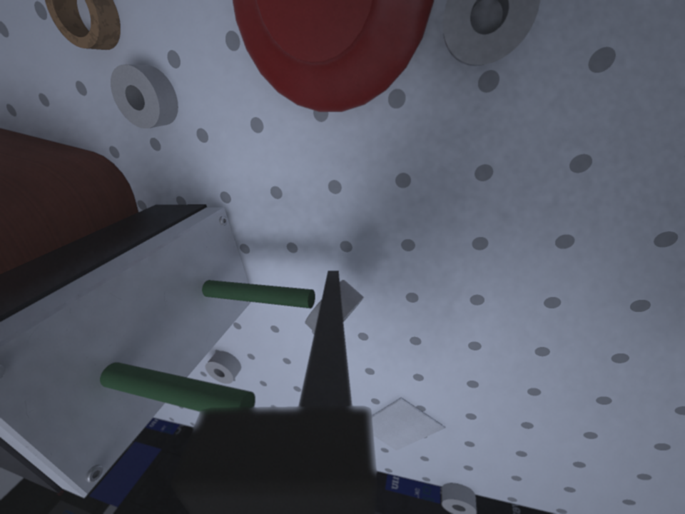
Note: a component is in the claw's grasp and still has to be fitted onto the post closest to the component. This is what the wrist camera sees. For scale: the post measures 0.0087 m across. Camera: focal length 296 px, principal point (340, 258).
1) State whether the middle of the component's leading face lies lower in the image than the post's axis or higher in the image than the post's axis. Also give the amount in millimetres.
0.4 mm lower

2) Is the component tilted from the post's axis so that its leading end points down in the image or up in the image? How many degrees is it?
36 degrees up

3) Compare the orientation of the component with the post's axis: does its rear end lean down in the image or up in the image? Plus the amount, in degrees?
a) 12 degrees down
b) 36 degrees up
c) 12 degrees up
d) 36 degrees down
d

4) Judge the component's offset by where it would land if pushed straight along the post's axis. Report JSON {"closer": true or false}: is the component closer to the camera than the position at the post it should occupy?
{"closer": true}

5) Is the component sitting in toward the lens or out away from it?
in

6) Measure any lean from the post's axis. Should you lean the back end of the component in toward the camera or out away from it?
toward

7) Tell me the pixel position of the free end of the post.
(311, 298)

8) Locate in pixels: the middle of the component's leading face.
(324, 301)

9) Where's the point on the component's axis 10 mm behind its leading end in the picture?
(342, 317)

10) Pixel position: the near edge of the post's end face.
(307, 298)

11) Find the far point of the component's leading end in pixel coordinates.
(330, 299)

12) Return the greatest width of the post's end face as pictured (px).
19

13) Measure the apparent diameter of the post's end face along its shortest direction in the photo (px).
7

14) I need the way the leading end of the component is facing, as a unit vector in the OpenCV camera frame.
[-0.74, -0.64, 0.18]

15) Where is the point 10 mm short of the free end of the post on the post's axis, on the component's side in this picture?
(332, 301)

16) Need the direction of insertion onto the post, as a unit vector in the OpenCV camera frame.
[-0.95, -0.05, 0.31]

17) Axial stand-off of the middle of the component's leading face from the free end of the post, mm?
8.0 mm

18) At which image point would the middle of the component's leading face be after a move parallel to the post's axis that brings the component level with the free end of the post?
(307, 299)

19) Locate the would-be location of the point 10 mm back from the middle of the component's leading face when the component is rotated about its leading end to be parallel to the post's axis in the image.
(347, 303)

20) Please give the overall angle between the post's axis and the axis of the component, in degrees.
37
